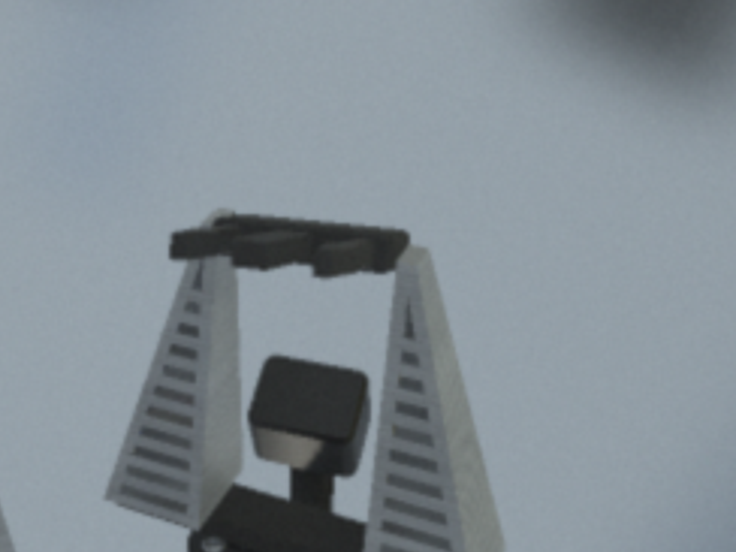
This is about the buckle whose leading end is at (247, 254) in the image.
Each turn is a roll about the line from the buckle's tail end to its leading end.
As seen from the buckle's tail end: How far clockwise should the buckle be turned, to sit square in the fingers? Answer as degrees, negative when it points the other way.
-5
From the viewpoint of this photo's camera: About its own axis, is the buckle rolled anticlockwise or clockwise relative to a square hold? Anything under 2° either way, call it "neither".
Anticlockwise
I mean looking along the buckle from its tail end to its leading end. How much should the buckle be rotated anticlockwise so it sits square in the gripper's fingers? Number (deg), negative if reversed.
5
